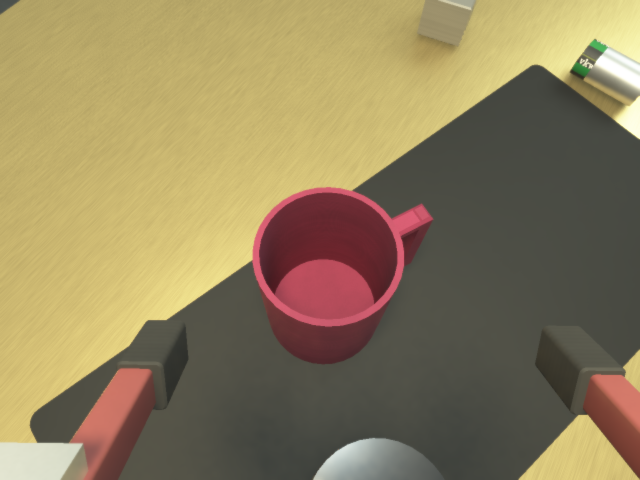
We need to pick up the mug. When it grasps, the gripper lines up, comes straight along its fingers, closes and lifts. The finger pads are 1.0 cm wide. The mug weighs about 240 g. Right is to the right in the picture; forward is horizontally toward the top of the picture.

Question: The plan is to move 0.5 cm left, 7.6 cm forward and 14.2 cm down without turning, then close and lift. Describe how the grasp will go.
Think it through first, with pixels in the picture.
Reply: Open fingertips: (250, 270) and (399, 272)
Their height above the table: 6.4 cm
Way in: clear.
The fingers overlap it by 5.7 cm from their tips.
Width at the pads: 7.8 cm
Once gripped, the pads press on it head-on.
Weight: about 240 g
Center of mass: (333, 283)
The pads can hold that.
Answer: It's held firmly, and lifts cleanly.

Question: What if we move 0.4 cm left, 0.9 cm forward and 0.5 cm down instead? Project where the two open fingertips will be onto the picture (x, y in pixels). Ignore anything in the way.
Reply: (181, 313) and (509, 318)

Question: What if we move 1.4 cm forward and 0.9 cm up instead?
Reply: (185, 275) and (542, 281)

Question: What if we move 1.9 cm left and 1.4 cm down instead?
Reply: (130, 352) and (449, 356)

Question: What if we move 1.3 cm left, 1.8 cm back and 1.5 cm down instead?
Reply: (143, 419) and (477, 423)

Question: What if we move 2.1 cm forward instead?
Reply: (197, 263) and (522, 269)

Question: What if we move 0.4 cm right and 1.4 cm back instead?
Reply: (197, 400) and (566, 404)

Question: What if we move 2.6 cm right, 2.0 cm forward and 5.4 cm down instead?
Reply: (295, 321) and (530, 324)

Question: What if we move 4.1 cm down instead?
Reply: (216, 369) and (483, 372)
